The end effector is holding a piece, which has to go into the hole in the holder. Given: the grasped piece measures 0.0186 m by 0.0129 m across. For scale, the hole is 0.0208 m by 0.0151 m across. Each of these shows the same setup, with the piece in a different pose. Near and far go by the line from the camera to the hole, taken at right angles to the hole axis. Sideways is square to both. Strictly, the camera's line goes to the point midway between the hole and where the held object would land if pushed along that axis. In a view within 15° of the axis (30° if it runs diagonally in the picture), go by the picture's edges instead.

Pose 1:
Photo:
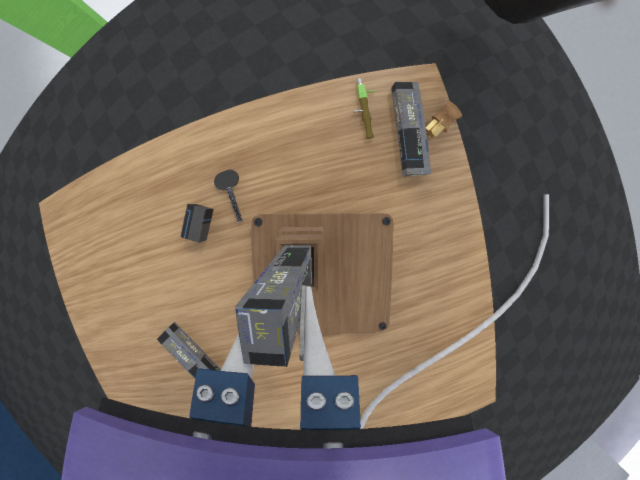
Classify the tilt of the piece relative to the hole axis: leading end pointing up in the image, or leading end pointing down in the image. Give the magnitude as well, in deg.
5.7° up
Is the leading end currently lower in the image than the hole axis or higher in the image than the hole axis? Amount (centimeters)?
0.26 cm higher
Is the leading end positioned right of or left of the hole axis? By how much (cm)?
0.01 cm left

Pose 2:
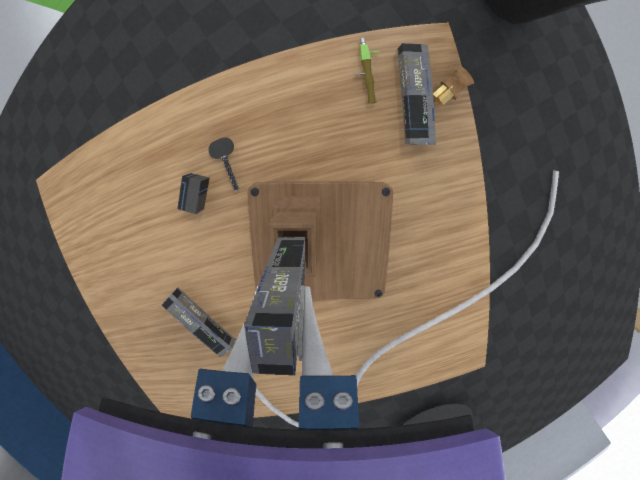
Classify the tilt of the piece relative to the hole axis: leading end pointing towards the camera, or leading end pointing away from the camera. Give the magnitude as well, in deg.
0.0°
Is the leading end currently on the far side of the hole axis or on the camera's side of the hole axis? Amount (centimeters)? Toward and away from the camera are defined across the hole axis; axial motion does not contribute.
0.00 cm
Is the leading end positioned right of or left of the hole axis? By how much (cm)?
0.00 cm

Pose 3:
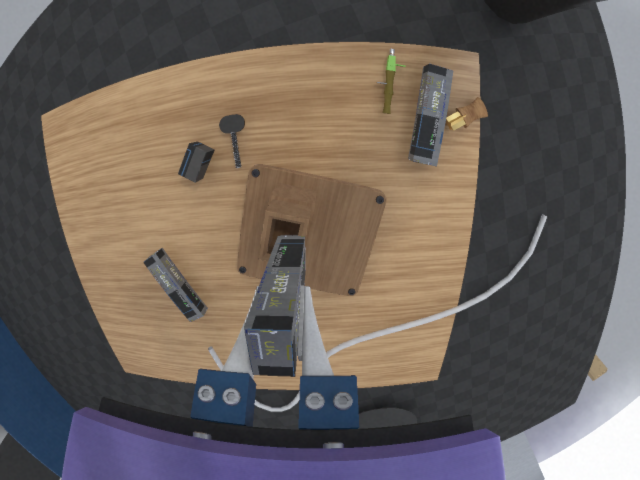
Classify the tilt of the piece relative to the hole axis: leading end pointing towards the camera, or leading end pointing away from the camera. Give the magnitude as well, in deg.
2.0° away
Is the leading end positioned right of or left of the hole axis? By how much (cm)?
0.65 cm right

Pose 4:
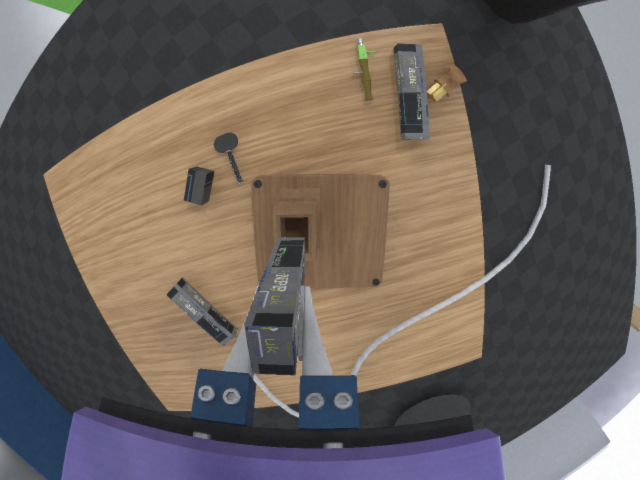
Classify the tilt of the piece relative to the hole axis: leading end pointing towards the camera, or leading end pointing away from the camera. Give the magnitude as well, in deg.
0.1° away
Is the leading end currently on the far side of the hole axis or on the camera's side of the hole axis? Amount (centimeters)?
0.35 cm to the far side
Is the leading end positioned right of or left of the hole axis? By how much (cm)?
0.09 cm right

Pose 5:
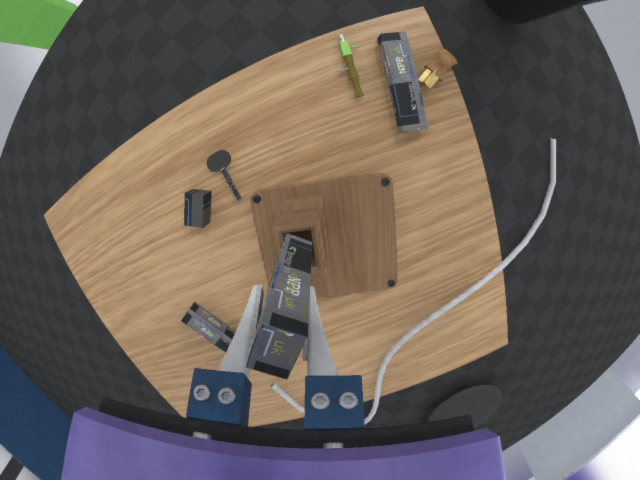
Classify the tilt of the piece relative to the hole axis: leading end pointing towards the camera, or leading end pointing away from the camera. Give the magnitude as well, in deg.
0.6° towards
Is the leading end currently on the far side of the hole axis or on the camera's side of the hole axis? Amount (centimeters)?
0.12 cm to the camera's side
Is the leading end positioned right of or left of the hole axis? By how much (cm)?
0.27 cm left

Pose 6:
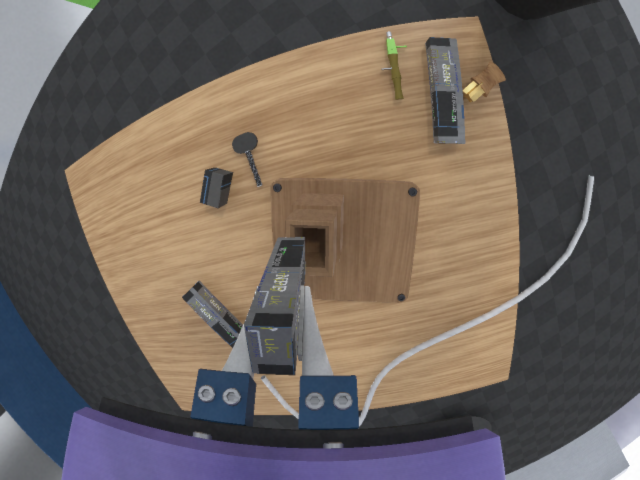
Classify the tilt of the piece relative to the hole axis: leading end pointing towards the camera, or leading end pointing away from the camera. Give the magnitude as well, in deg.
3.1° away
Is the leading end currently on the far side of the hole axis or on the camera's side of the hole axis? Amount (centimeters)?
0.60 cm to the far side
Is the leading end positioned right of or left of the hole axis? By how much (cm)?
0.65 cm left

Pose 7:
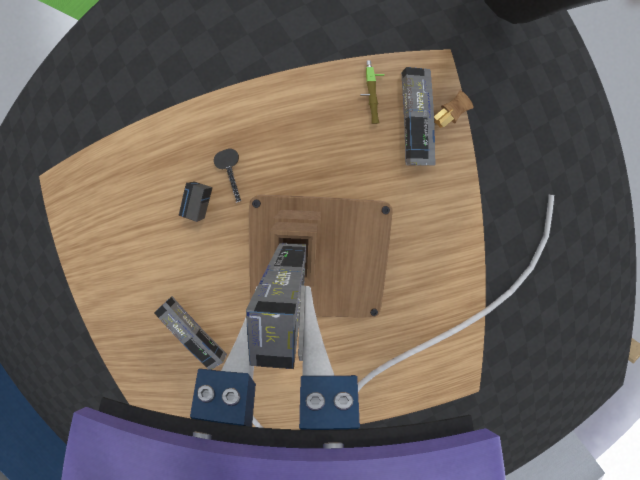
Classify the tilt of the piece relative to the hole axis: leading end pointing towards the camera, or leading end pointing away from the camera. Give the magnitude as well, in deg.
0.1° away
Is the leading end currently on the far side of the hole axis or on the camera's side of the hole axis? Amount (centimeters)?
0.02 cm to the far side
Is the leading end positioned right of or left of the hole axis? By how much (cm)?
0.02 cm right

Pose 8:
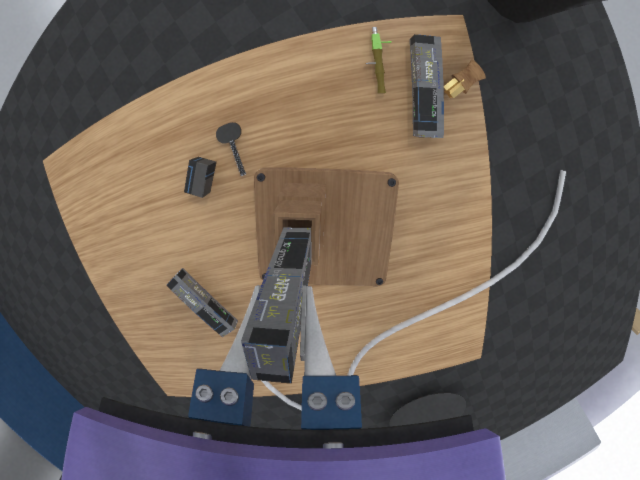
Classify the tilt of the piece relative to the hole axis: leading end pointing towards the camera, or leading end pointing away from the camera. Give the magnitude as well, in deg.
5.1° towards
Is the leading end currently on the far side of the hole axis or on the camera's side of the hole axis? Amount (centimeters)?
0.22 cm to the camera's side
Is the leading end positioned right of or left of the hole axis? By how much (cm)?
0.13 cm right
